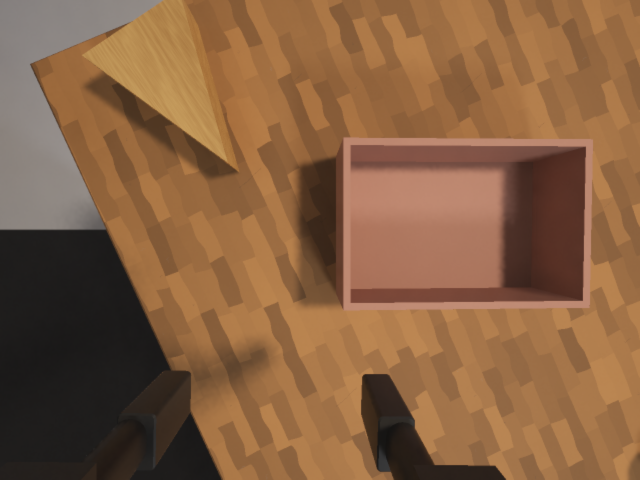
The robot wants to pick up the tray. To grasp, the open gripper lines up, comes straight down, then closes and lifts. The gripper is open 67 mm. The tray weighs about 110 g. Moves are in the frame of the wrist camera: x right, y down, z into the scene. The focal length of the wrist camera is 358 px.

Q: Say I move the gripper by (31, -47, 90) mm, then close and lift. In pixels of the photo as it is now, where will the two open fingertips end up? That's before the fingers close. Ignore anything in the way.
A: (289, 259) and (393, 262)

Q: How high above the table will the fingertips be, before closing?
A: 17 mm

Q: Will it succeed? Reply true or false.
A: true

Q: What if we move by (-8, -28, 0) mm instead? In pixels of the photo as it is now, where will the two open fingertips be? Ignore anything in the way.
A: (171, 321) and (341, 324)

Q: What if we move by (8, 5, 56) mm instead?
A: (242, 357) and (364, 360)

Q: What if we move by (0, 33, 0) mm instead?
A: (191, 476) and (361, 477)

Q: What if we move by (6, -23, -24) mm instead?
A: (182, 353) and (387, 357)

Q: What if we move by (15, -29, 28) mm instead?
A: (243, 305) and (385, 309)

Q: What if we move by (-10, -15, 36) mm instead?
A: (196, 331) and (332, 334)
